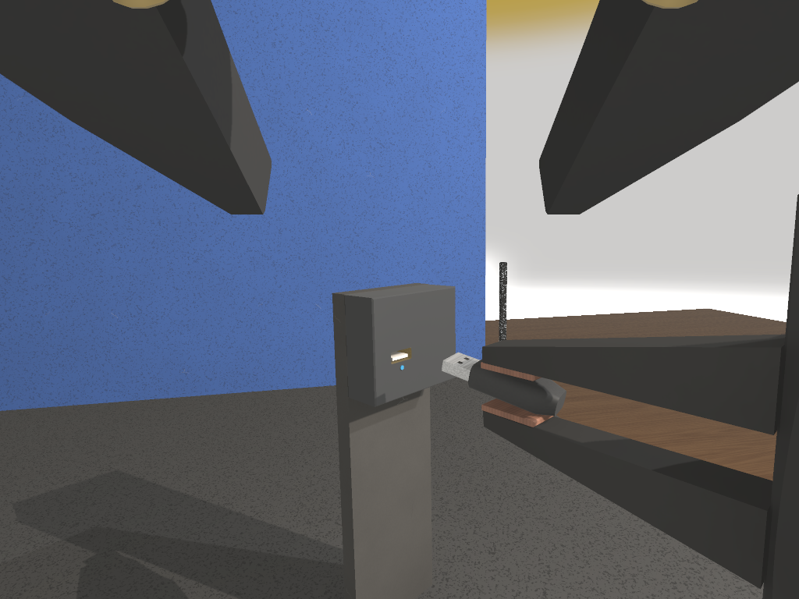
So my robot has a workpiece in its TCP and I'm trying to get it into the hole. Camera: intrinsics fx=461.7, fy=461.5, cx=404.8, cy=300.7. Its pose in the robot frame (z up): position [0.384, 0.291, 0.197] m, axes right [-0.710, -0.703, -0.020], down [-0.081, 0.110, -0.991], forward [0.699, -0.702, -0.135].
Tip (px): (449, 361)
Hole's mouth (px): (401, 355)
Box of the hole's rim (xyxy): [390, 347, 411, 364]
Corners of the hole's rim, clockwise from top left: (390, 352), (411, 347), (411, 358), (391, 364)
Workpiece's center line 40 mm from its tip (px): (550, 399)
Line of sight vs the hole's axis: 46°
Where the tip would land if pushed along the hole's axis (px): (393, 348)
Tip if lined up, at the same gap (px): (457, 368)
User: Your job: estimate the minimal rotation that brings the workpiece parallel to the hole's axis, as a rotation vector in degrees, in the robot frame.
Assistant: [0, 12, -10]
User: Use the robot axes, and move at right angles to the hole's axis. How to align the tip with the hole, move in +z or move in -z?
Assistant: -z
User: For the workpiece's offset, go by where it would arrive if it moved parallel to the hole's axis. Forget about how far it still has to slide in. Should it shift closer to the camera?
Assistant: No
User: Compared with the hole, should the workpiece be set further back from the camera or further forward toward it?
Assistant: Further back
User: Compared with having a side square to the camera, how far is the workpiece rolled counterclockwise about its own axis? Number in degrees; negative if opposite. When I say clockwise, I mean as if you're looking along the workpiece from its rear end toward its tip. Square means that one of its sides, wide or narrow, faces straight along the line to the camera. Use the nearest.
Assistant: 25
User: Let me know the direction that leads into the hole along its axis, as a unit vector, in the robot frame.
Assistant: [1.00, 0.00, 0.00]
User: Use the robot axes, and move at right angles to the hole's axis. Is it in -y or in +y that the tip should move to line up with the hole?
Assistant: -y
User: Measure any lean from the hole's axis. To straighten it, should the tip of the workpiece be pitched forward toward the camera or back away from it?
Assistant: The tip should be pitched back away from the camera.
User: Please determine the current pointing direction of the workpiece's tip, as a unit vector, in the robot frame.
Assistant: [0.96, 0.18, 0.20]
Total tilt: 16°
